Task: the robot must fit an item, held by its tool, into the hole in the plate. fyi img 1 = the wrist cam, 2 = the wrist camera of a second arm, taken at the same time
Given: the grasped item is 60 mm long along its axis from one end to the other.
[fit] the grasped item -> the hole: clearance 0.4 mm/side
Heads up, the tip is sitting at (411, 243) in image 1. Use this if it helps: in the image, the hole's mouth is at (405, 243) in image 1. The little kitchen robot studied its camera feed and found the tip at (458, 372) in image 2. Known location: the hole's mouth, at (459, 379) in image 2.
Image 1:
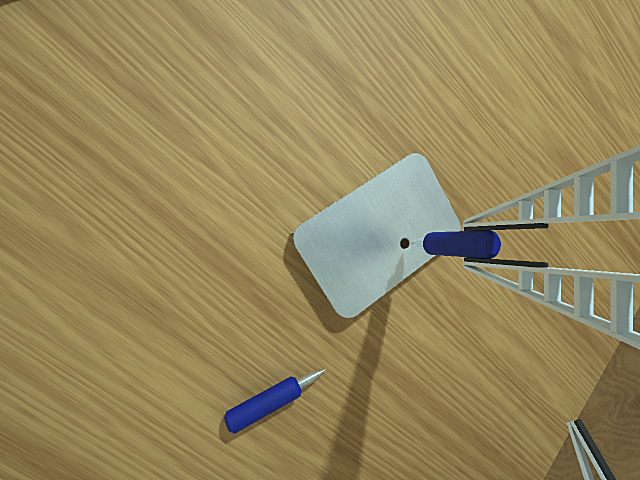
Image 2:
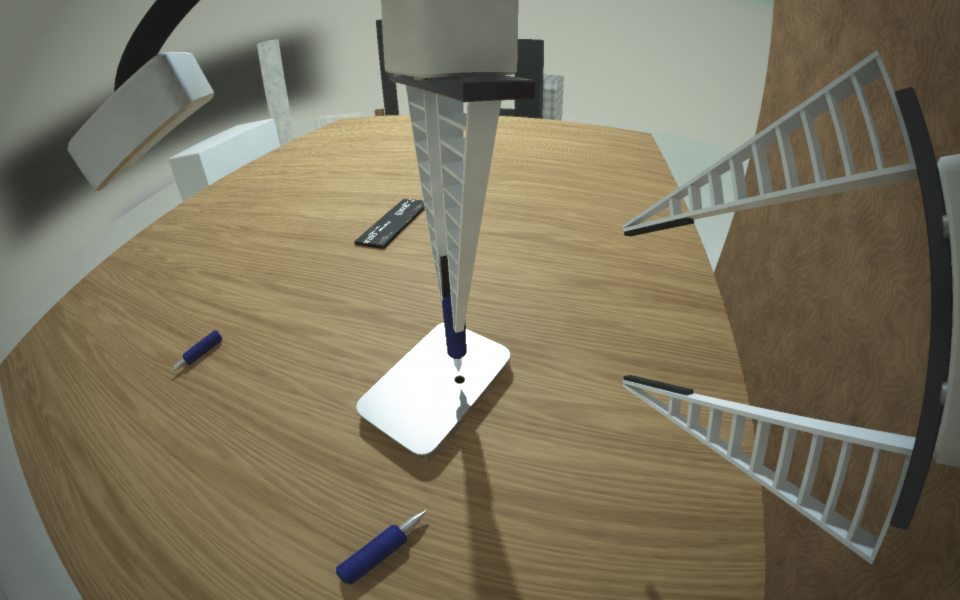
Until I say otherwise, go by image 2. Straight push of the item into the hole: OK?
Yes. It's lined up and straight, so push it straight in.
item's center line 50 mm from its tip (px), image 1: (475, 244)
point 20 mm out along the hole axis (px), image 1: (425, 243)
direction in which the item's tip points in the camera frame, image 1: [-0.31, 0.00, 0.95]
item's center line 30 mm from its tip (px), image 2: (456, 339)
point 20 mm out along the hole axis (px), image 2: (457, 359)
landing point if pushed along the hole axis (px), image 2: (459, 379)
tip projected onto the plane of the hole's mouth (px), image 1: (405, 243)

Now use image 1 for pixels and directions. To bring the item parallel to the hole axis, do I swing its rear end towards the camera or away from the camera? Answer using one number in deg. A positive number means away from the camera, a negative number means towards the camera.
-1
